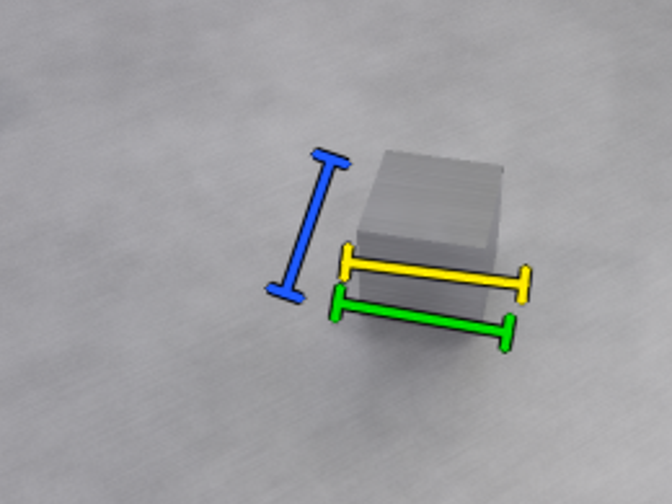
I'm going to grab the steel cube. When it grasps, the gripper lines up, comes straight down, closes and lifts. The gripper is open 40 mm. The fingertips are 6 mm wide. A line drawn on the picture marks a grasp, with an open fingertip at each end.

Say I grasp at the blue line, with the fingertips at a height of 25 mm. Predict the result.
The fingers miss it, and close on air.
